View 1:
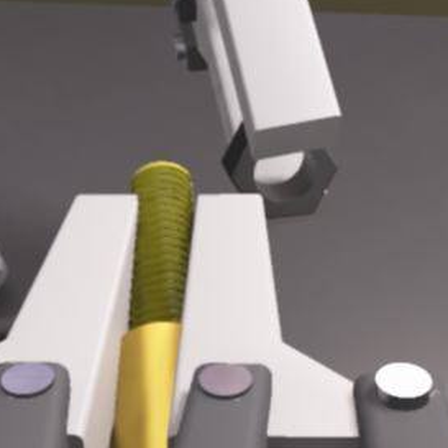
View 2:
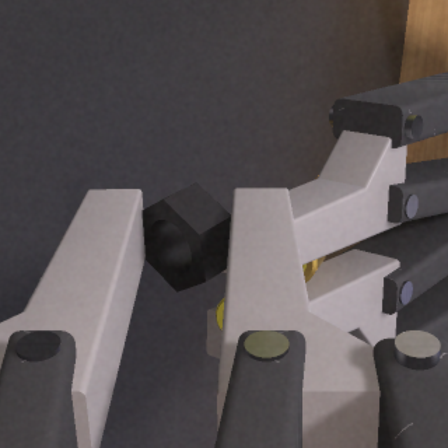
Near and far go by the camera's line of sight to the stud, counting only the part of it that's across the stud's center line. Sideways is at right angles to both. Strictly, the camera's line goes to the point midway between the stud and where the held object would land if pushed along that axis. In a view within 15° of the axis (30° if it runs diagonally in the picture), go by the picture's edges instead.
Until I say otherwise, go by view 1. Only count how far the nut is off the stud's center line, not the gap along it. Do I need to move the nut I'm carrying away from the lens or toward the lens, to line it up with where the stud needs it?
I need to move it toward the lens.

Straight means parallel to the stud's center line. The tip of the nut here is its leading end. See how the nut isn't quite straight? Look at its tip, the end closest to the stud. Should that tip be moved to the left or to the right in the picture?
Left

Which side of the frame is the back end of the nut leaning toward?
Left

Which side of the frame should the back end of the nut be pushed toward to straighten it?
Right

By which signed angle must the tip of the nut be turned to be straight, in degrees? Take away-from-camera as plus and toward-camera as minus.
+23°

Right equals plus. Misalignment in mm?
16.0 mm

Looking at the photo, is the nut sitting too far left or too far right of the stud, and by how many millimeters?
Too far right, 16.0 mm
